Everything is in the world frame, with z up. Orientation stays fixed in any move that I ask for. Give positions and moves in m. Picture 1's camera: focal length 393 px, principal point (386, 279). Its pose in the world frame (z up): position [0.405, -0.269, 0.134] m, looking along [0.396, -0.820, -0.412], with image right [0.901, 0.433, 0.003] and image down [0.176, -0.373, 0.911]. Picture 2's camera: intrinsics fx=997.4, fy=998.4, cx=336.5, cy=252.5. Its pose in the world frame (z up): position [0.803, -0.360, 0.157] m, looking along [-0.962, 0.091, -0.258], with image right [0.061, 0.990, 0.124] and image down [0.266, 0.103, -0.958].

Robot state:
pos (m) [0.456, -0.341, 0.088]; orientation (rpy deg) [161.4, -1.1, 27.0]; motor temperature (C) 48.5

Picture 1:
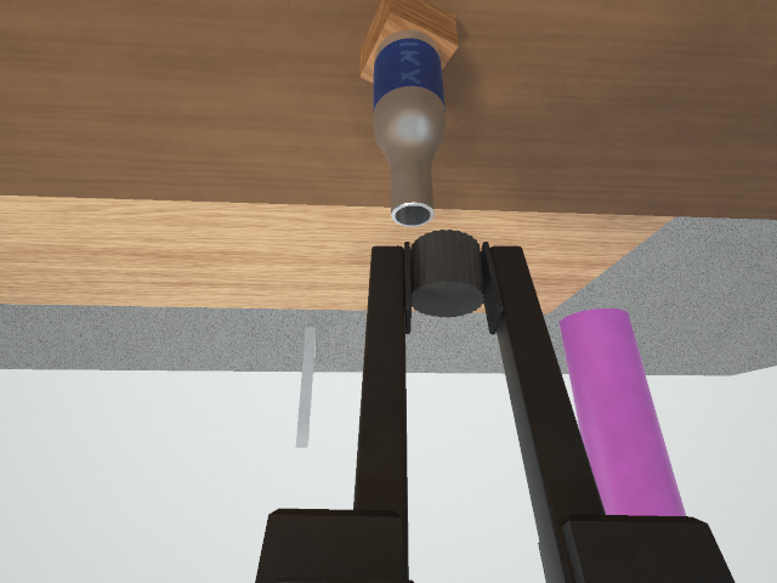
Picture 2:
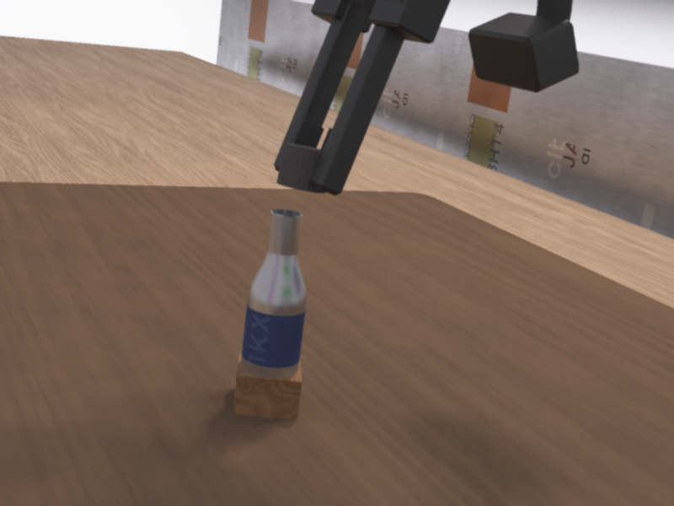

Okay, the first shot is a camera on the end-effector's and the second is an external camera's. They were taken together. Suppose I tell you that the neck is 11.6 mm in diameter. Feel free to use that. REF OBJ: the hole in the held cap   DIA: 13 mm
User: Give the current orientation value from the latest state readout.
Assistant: [161.4, -1.1, 27.0]
